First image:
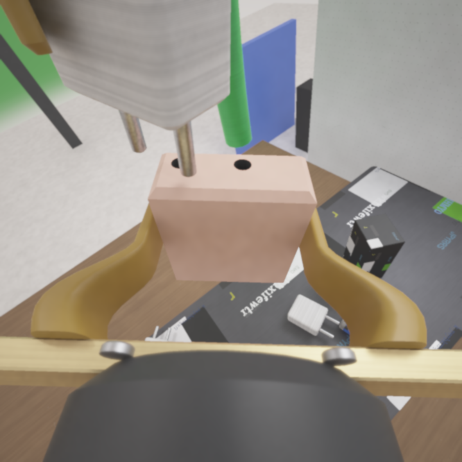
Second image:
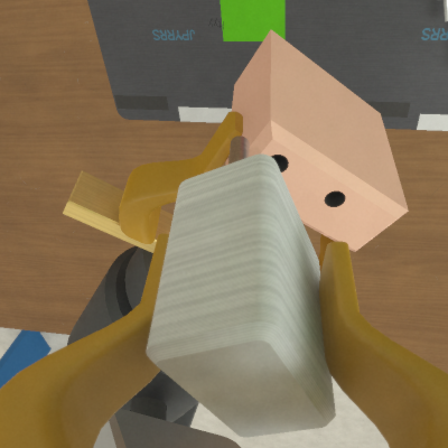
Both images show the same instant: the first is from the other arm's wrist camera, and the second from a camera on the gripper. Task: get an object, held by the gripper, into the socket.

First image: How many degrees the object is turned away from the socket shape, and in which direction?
33° clockwise
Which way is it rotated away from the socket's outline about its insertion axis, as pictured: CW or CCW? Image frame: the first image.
CW
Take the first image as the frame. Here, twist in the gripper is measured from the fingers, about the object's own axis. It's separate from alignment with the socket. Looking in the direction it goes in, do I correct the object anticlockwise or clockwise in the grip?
clockwise
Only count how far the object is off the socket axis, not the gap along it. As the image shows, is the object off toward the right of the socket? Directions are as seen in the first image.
No
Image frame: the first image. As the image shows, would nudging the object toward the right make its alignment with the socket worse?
No
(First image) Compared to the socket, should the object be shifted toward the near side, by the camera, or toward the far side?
Toward the far side, 0.8 mm.
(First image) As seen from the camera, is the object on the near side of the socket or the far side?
near
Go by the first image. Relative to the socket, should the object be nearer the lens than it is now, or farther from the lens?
Farther
